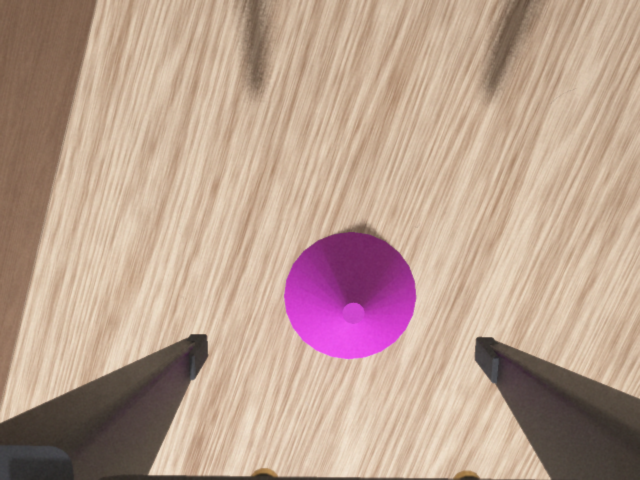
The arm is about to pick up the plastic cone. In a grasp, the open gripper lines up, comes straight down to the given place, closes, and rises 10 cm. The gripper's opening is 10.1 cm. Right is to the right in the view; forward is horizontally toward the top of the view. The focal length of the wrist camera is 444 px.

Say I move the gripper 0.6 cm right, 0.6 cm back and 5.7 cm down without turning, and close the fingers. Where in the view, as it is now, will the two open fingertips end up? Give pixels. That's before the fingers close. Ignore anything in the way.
[249, 310] and [448, 312]

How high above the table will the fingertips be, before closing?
1.6 cm

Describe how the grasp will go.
It slips out of the fingers as they lift.
